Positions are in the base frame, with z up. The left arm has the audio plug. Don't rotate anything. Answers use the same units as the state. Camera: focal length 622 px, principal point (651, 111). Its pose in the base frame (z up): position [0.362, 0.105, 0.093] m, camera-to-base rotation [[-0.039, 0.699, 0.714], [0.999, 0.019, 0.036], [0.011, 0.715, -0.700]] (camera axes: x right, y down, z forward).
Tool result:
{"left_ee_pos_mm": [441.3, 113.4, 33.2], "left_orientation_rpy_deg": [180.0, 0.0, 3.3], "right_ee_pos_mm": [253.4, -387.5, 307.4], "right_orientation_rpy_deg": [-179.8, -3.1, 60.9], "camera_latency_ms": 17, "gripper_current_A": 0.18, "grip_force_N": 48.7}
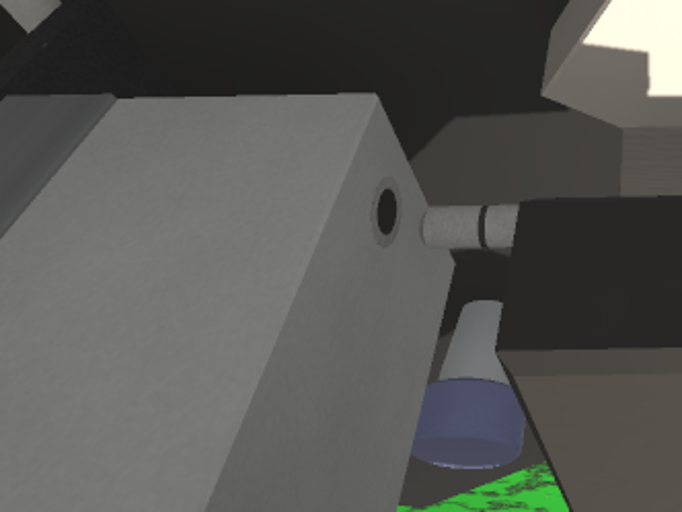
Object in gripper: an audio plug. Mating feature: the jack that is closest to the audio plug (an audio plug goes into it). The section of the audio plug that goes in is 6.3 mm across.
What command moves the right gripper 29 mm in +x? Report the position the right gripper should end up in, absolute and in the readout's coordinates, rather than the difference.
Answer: [282.4, -387.5, 307.4]
